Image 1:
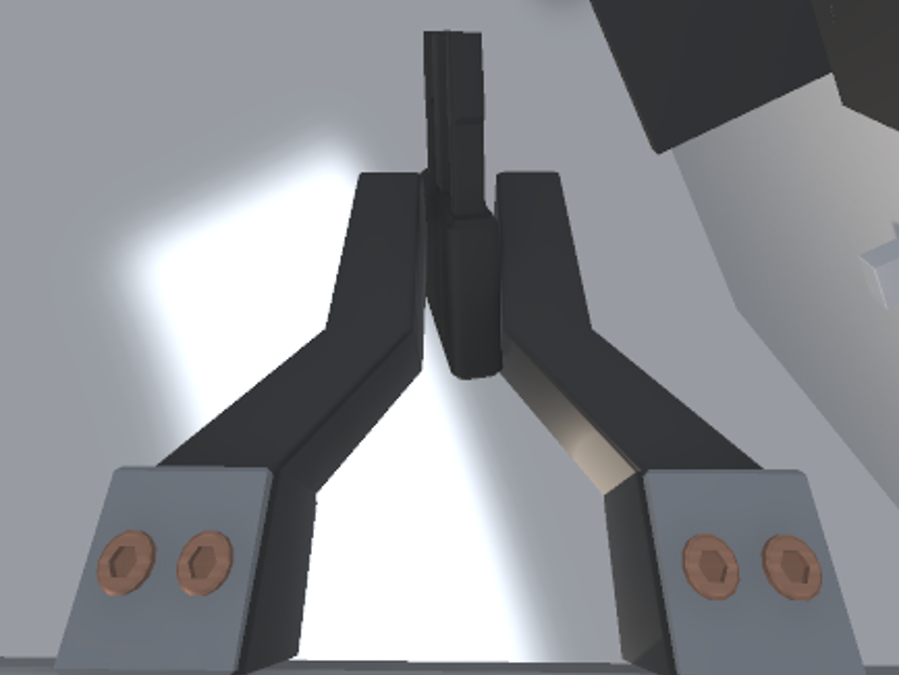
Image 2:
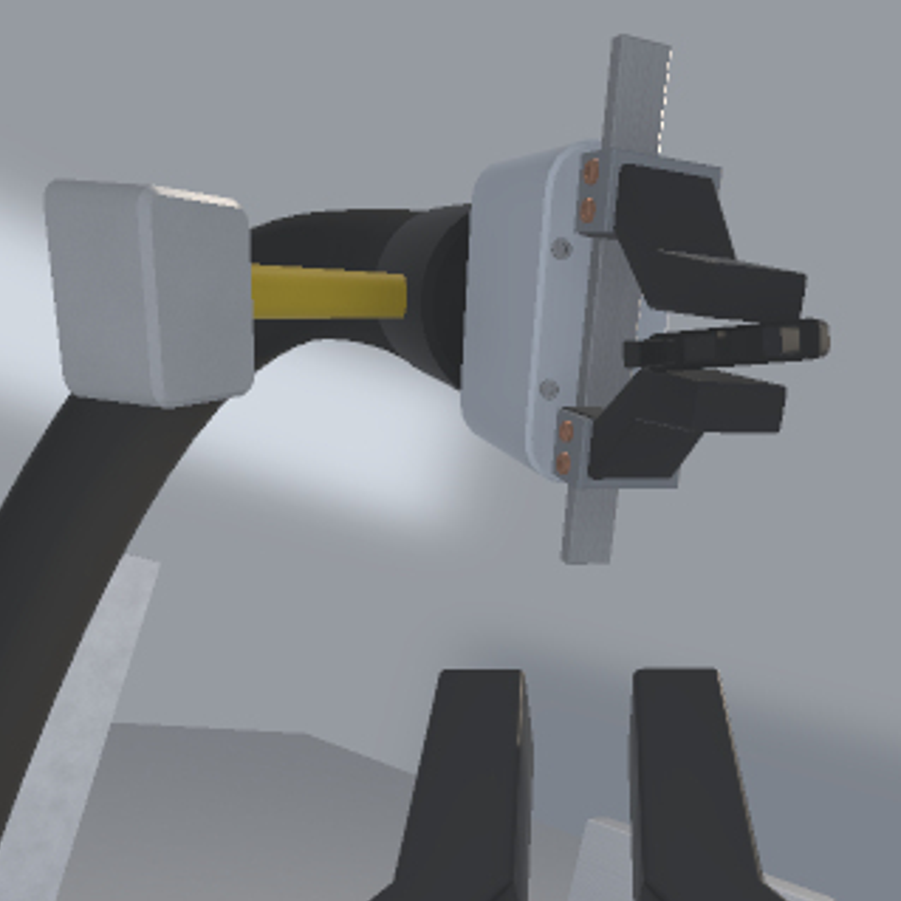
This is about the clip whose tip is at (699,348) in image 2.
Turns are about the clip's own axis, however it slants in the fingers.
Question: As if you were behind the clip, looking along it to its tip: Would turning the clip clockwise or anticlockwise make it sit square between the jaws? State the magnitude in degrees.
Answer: Anticlockwise, 12 degrees
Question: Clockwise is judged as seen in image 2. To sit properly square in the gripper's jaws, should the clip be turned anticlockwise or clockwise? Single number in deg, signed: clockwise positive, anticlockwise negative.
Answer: 12
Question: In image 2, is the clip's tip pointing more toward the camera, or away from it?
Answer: Toward
